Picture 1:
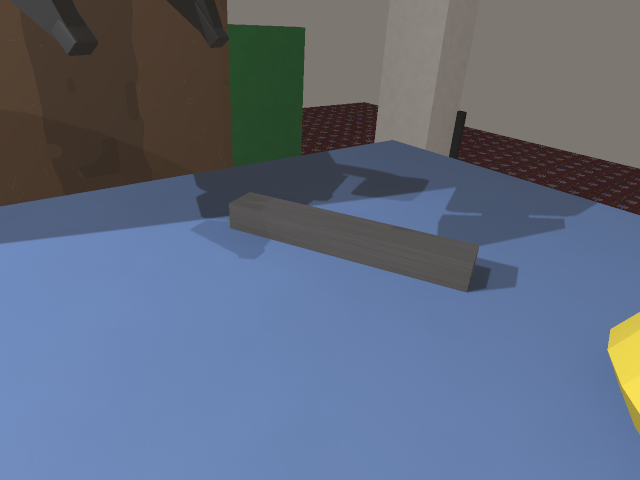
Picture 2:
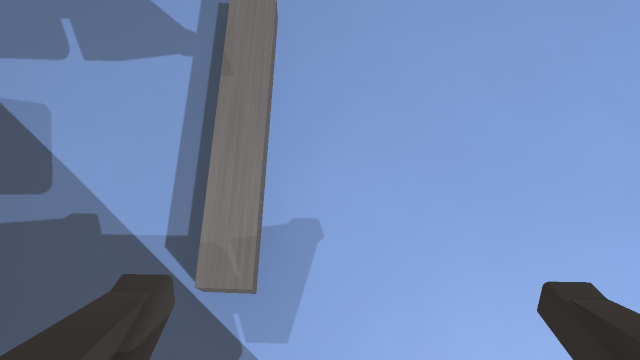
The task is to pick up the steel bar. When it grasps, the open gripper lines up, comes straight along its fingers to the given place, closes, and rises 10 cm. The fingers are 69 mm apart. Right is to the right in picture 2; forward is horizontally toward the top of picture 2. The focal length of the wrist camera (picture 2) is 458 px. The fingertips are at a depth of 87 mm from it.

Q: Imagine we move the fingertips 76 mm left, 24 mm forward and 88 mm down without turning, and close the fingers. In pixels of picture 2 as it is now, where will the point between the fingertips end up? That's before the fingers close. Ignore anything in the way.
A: (132, 250)

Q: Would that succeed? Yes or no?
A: No
